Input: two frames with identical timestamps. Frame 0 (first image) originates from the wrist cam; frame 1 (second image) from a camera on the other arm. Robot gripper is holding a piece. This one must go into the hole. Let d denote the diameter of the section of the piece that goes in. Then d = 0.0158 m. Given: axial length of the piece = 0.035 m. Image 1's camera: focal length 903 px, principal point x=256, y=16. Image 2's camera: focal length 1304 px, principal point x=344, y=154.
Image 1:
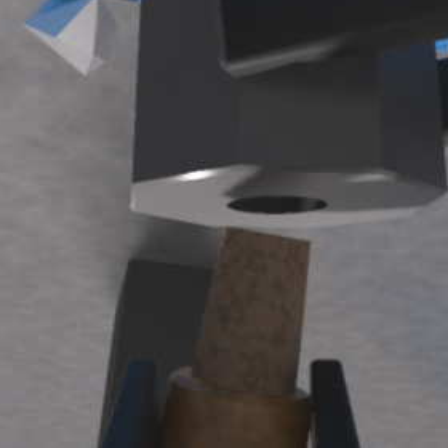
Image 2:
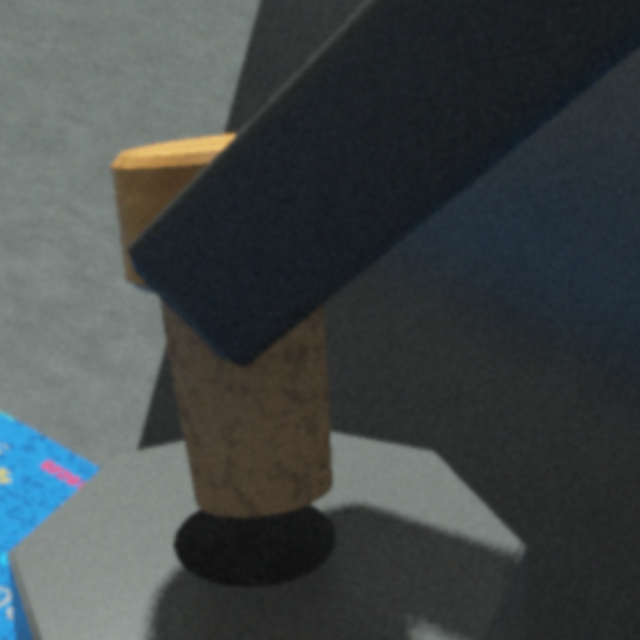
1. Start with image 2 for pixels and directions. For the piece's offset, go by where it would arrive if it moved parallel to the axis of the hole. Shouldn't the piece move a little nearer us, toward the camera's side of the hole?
Yes

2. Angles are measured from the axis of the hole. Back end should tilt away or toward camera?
toward

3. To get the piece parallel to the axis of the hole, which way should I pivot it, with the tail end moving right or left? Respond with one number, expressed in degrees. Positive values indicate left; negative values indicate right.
-5

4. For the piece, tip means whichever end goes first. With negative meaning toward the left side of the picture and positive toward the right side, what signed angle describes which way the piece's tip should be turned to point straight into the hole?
-5°

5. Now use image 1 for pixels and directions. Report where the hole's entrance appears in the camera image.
x=277, y=205

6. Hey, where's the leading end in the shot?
x=267, y=233

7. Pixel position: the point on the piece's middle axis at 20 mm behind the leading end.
x=245, y=366

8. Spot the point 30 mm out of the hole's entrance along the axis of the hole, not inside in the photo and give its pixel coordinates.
x=279, y=410

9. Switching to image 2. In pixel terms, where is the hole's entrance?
x=255, y=538

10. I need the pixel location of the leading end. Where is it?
x=264, y=491

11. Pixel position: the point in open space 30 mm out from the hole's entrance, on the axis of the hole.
x=246, y=258

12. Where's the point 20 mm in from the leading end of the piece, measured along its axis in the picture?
x=241, y=295

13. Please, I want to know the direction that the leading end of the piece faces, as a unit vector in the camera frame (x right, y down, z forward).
[0.11, 0.99, 0.09]

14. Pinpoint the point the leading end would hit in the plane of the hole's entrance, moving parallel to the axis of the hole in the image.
x=265, y=530

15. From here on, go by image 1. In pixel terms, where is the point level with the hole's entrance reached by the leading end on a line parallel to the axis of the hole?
x=267, y=204

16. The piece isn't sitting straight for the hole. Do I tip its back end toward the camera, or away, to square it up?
Toward
